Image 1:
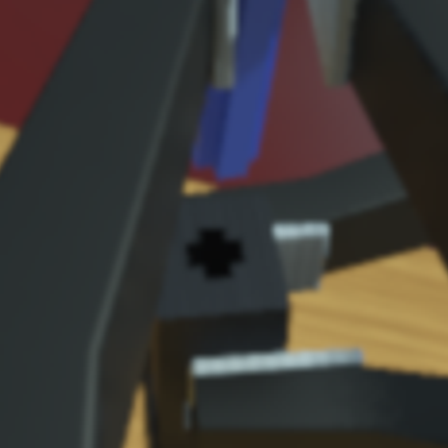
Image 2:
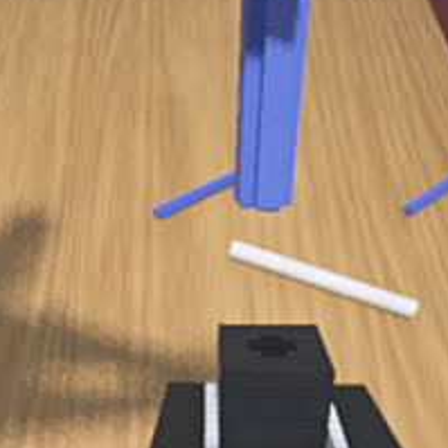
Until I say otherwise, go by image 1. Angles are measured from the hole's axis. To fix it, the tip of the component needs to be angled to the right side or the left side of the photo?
It needs to be angled to the right side.

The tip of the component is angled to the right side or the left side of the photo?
It is angled to the left side.

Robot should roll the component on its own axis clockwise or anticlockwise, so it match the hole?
clockwise

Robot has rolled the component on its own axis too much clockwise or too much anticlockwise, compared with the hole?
anticlockwise

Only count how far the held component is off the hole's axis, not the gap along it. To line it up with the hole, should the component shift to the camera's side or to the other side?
the other side
